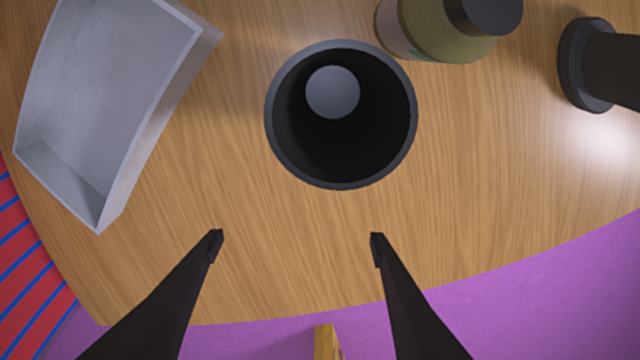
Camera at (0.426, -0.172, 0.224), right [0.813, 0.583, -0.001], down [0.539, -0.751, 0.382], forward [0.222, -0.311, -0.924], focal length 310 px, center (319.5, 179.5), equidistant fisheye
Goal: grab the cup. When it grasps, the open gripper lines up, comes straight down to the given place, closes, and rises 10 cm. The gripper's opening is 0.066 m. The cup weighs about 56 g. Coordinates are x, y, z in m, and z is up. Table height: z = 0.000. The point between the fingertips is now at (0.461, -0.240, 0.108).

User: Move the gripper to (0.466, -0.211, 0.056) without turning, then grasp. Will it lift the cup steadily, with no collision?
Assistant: No.
